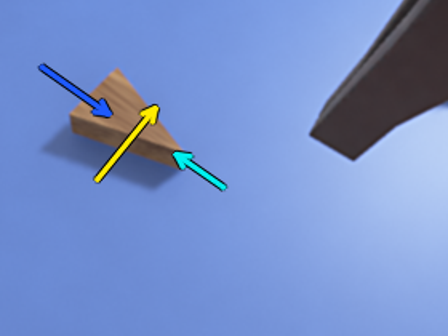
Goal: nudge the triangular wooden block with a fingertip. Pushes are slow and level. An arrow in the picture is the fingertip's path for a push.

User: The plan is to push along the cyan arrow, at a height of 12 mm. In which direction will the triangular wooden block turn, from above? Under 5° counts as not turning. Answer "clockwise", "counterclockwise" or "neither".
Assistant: neither
